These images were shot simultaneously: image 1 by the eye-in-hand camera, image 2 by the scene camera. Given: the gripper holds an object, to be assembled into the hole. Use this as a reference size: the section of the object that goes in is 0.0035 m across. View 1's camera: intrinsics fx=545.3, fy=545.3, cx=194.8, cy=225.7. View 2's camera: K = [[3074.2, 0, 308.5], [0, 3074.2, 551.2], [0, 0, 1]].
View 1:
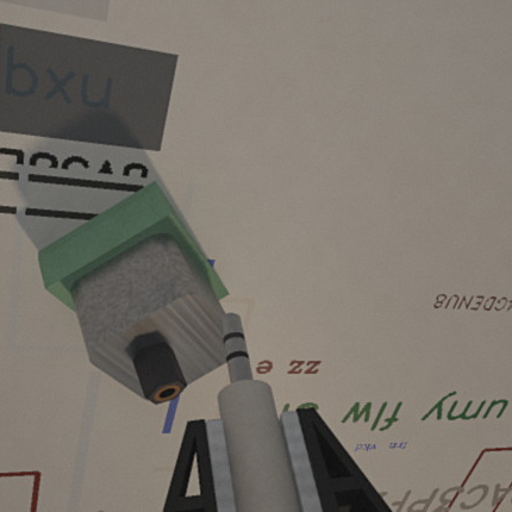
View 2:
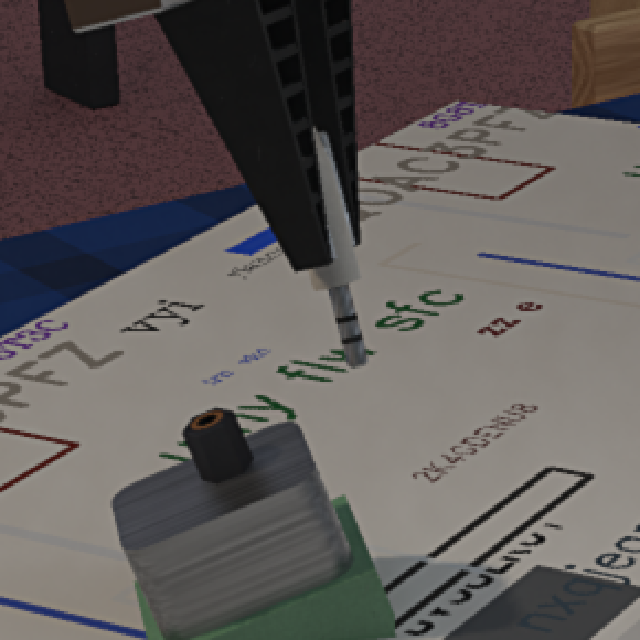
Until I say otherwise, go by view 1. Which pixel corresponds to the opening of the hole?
(167, 393)

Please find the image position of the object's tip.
(229, 317)

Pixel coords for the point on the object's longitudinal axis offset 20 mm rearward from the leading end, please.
(252, 433)

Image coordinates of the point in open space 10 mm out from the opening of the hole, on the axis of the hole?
(183, 435)

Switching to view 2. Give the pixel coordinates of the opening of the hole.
(206, 420)

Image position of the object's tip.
(359, 366)

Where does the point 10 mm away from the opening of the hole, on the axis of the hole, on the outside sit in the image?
(185, 370)

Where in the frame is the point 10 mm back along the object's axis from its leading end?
(343, 307)

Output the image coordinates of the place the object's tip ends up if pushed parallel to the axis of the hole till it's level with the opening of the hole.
(375, 405)

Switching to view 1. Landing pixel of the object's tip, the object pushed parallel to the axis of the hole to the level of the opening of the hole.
(212, 283)

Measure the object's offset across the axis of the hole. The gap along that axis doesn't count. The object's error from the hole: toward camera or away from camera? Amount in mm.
Toward camera, 31 mm.

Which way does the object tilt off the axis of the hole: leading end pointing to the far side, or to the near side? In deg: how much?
5° to the far side

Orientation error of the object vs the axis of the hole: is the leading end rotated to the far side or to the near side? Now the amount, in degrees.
5° to the far side

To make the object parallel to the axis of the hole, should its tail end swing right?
Yes

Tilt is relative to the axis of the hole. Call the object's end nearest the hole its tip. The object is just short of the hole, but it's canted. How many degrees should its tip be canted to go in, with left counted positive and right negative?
+14°
